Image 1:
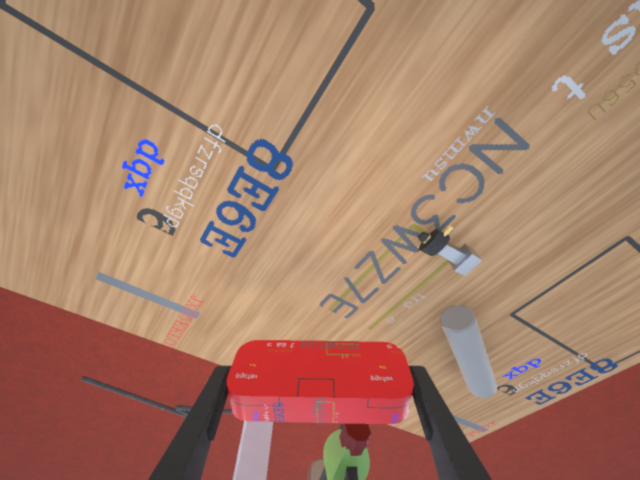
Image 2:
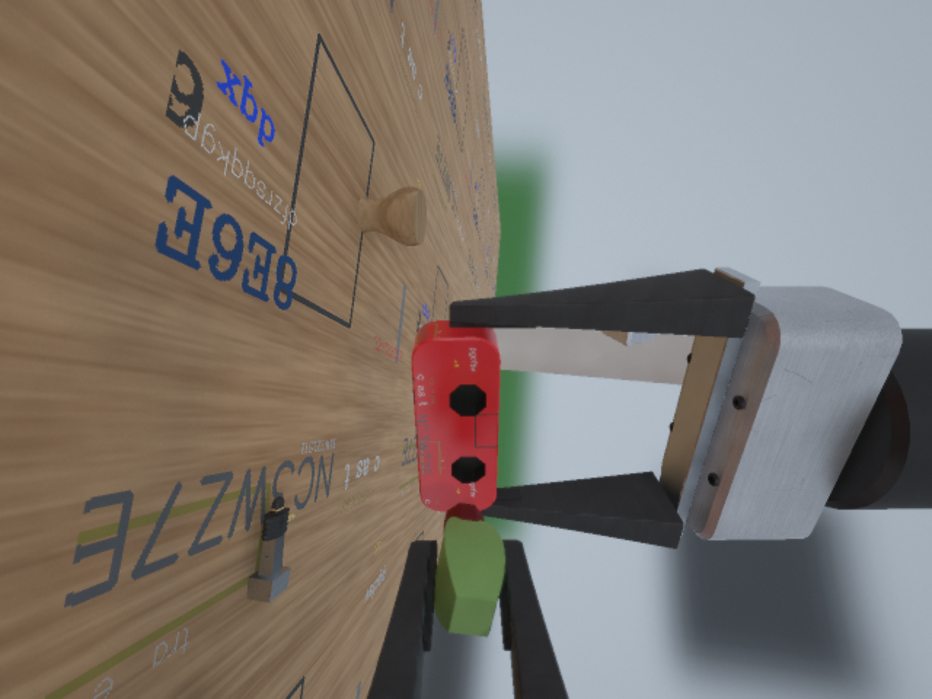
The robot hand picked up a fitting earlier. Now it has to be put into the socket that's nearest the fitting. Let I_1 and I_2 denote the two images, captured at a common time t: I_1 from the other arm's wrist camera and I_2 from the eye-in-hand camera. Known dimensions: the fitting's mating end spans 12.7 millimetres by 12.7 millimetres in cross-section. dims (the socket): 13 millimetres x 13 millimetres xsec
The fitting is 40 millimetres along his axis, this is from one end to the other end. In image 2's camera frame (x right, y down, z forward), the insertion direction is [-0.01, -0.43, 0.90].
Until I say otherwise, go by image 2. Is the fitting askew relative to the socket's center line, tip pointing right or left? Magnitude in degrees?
3° left
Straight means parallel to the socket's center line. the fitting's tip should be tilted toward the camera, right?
yes
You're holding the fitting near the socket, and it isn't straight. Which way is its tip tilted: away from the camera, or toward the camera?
away
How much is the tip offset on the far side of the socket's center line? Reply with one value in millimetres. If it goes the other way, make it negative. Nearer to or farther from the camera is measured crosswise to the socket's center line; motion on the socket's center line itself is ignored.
2
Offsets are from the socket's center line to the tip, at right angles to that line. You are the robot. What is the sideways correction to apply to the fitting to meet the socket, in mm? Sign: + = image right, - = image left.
+2 mm
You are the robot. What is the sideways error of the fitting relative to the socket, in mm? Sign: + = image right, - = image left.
-2 mm
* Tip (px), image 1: x=358, y=428
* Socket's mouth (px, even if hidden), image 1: x=356, y=400
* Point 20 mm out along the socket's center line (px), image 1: x=354, y=428
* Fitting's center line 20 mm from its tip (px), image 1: x=347, y=454
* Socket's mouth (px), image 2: x=468, y=469
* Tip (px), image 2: x=463, y=519
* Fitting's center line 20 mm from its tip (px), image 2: x=467, y=560
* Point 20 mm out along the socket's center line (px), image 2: x=469, y=509
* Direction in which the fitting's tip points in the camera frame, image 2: [-0.06, -0.22, 0.97]
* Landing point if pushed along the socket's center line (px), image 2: x=463, y=473
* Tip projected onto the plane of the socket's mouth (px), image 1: x=360, y=396
